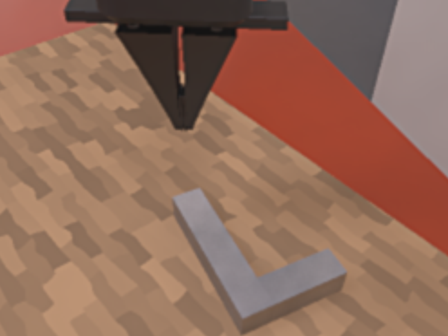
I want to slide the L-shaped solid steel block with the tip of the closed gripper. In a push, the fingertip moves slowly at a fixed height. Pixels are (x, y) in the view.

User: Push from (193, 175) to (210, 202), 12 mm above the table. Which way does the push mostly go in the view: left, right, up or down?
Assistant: down

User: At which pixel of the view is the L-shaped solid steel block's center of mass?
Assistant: (245, 264)

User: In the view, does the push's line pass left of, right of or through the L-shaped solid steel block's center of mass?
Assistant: Through it

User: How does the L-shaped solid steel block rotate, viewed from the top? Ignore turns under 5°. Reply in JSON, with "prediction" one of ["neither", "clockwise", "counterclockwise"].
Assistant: {"prediction": "neither"}
